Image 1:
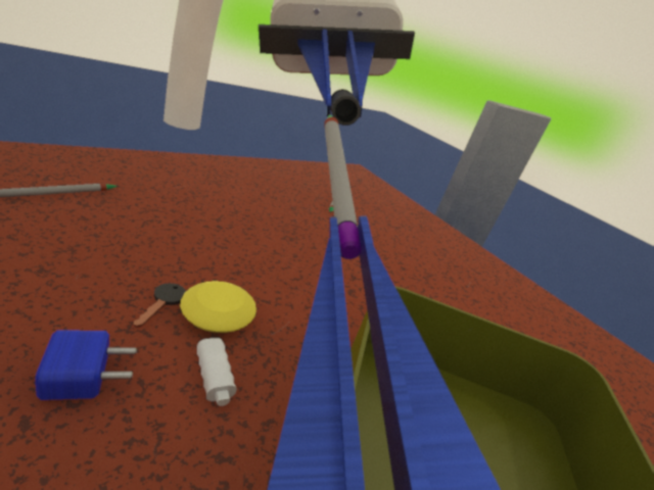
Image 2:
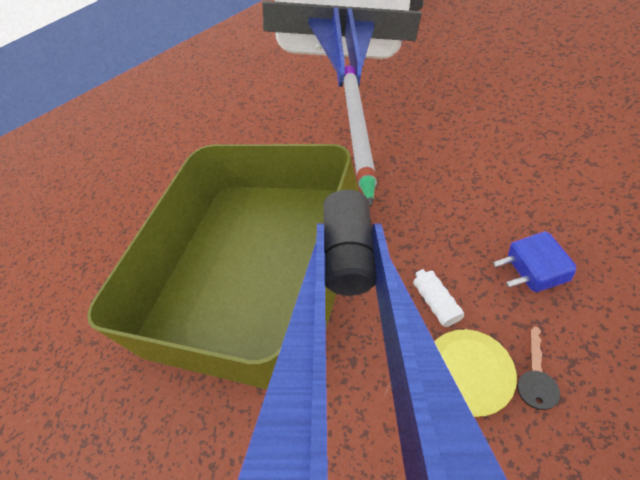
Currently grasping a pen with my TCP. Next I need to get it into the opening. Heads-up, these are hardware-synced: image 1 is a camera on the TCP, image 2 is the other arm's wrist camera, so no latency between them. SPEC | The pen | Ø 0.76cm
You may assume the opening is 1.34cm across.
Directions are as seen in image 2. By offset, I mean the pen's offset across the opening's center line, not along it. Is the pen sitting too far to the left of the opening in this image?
No
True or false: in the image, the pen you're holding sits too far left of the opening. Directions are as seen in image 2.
False
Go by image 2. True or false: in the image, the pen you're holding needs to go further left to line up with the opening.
True
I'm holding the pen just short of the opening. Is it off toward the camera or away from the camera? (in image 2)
It's off away from the camera.
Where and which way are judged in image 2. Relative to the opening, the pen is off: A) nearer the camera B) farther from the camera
B
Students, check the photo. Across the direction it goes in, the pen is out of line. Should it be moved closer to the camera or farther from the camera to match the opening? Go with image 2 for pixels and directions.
Closer
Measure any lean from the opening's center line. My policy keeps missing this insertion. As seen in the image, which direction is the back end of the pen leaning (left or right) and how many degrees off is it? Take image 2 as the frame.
Left, 2 degrees
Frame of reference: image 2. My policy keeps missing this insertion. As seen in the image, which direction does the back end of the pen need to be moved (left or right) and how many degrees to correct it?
Right, 2 degrees
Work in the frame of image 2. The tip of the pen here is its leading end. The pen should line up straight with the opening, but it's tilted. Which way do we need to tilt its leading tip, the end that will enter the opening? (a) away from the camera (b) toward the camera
a
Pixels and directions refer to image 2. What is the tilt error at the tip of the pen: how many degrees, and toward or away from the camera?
9° toward the camera
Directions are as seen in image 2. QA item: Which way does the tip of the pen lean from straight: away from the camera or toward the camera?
The tip leans 9° toward the camera.
